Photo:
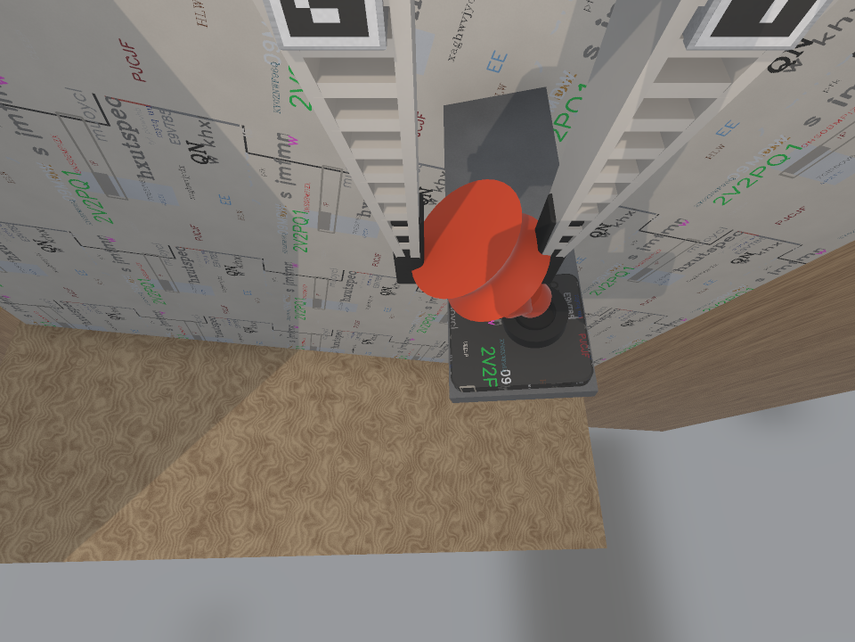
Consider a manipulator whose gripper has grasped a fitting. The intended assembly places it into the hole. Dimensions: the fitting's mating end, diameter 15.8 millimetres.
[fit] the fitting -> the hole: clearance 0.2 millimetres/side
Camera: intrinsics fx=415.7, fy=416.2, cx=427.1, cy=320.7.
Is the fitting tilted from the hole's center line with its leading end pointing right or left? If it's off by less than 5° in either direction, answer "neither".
right
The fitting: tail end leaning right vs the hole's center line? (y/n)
no
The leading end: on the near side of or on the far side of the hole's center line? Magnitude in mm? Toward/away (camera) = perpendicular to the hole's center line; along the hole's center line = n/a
3.3 mm to the far side
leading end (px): [533, 300]
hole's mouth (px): [534, 311]
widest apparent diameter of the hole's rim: 40 px
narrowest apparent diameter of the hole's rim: 35 px
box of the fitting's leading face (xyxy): [517, 283, 551, 317]
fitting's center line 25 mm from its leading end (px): [503, 274]
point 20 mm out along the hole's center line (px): [535, 288]
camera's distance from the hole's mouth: 17.8 cm
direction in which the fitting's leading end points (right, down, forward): [0.62, 0.35, 0.70]
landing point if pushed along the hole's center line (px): [533, 304]
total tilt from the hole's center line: 27°
